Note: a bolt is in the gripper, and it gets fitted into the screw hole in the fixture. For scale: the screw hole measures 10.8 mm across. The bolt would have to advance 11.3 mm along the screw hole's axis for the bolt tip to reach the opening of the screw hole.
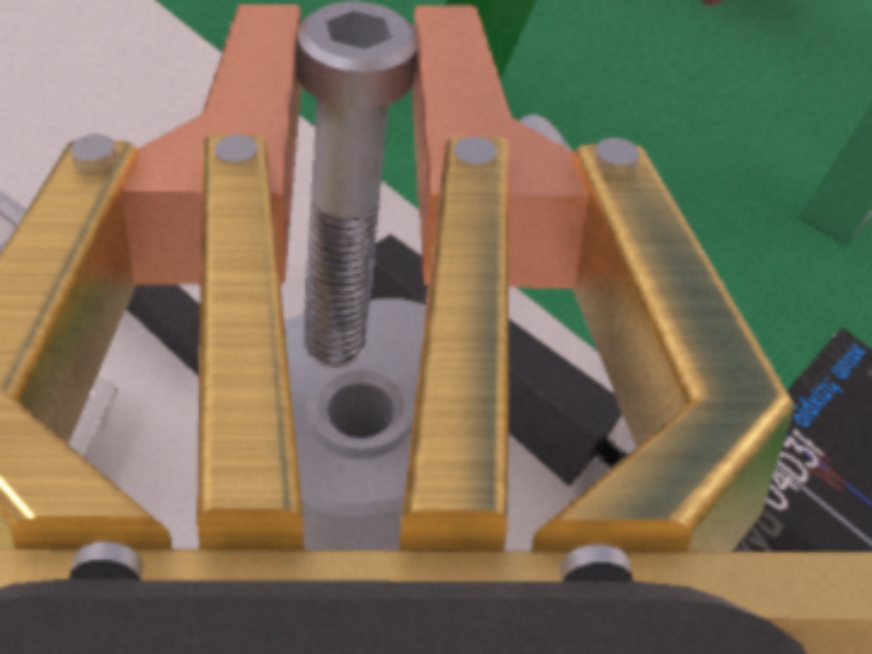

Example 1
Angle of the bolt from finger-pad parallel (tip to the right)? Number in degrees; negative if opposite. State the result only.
-3
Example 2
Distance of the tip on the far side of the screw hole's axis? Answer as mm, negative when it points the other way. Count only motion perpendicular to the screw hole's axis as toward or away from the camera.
2.0
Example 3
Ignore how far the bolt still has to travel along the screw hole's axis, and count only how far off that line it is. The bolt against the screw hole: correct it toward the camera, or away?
toward the camera
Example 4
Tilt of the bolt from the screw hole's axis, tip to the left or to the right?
Left
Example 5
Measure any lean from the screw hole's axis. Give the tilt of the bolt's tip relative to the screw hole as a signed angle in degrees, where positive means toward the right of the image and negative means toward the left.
-3°
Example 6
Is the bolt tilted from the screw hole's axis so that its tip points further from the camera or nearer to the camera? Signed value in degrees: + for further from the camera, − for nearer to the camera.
1
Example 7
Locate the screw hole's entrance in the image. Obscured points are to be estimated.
[361, 403]
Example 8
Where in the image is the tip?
[333, 344]
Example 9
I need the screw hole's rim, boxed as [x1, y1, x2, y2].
[327, 377, 394, 431]
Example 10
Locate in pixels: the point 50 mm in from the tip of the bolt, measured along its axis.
[354, 84]
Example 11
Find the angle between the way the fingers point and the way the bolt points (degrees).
89°
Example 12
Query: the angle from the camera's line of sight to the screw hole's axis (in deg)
40°
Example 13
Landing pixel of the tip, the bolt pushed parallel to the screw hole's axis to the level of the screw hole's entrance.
[333, 393]
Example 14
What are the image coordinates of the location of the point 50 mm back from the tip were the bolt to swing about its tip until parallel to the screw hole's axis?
[332, 78]
